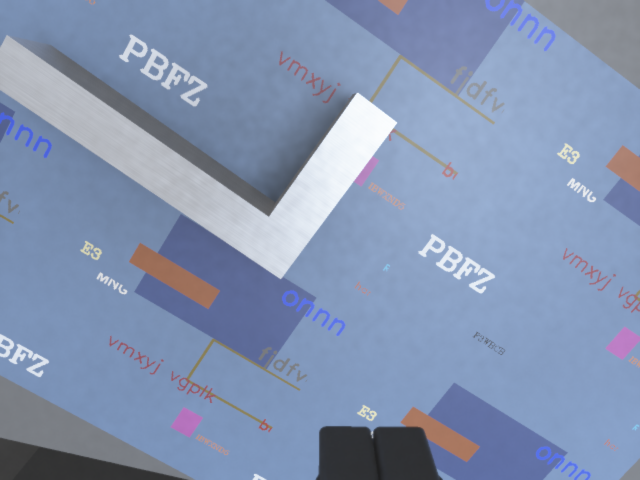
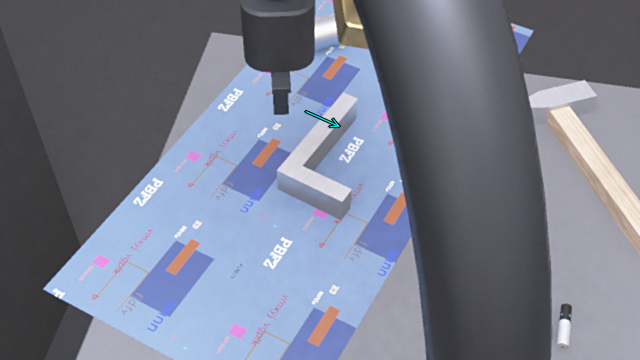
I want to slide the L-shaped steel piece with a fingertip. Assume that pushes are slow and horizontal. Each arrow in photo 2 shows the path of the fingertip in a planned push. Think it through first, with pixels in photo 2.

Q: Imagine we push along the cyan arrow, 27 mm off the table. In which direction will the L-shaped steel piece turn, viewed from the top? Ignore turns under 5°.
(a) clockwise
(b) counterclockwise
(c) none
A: Center of mass: (319, 157)
Path: (305, 111) to (338, 126)
Looking along the push, its line passes 42 mm left of the center of mass.
Pushing on the left turns it clockwise.
Answer: a
